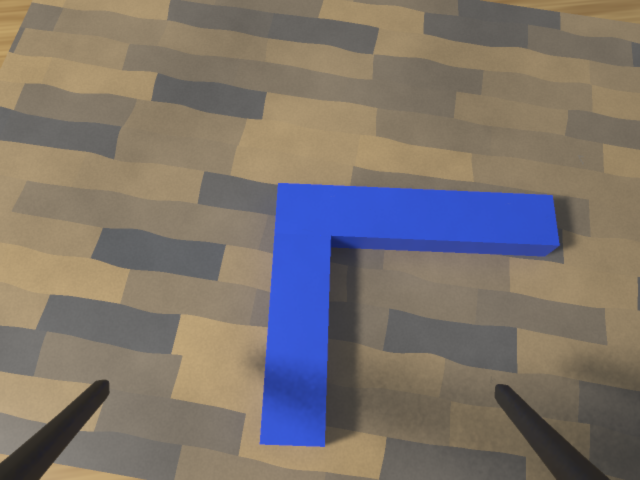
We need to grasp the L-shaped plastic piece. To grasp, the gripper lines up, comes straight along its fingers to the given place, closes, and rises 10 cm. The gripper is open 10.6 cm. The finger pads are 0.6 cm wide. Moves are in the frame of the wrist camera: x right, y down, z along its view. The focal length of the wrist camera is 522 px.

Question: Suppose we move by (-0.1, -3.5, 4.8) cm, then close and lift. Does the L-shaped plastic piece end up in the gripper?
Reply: Yes.

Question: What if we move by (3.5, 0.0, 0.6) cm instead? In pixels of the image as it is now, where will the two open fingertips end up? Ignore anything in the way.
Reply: (241, 381) and (608, 385)
